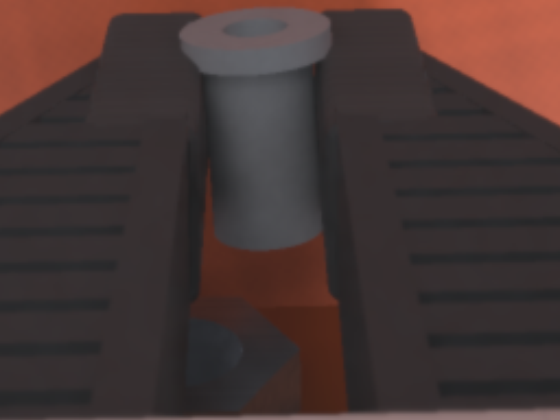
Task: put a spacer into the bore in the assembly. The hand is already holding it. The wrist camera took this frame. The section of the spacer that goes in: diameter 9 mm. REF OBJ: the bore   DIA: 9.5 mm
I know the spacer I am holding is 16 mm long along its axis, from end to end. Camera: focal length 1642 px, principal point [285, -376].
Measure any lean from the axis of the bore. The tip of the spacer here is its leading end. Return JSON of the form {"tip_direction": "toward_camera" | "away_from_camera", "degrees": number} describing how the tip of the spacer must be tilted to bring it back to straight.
{"tip_direction": "away_from_camera", "degrees": 5}

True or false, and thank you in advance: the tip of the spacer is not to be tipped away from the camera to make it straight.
False

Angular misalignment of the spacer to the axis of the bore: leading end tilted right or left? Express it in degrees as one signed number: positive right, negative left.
3

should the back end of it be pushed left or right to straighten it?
right

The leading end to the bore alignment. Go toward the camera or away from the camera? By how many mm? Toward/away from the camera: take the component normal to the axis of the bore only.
toward, 8.4 mm

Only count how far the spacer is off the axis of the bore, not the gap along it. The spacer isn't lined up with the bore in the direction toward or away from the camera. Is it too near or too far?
Too far

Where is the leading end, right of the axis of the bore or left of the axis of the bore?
right

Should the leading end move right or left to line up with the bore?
left

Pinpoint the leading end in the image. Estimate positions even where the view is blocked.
[269, 227]

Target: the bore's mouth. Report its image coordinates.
[179, 351]

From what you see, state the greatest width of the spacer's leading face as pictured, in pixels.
111 px

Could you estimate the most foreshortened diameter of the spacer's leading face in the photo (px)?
43 px

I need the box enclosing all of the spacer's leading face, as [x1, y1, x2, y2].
[214, 205, 324, 250]

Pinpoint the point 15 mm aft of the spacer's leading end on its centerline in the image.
[256, 43]

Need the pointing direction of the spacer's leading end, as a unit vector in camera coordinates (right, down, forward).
[0.07, 1.00, 0.03]

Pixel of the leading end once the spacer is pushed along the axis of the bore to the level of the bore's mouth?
[270, 291]
